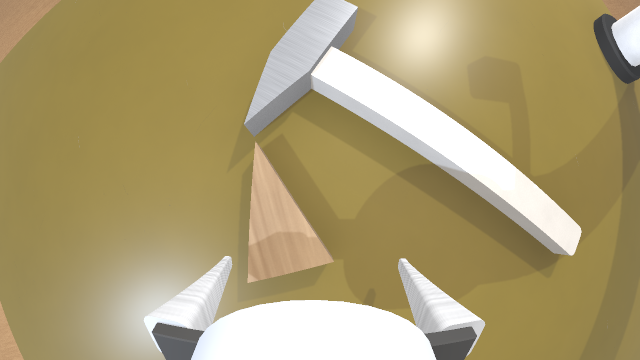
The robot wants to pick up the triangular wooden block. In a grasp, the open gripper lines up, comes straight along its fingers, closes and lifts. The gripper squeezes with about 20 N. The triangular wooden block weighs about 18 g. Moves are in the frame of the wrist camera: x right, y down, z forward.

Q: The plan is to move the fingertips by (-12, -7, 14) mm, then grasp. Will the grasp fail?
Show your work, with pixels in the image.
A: Open fingertips: (218, 241) and (371, 245)
Their height above the table: 7 mm
Way in: clear.
The fingers overlap it by 13 mm from their tips.
Width at the pads: 43 mm
Once gripped, the pads press on it head-on.
Weight: about 18 g
Center of mass: (279, 228)
The pads can hold that.
Answer: No
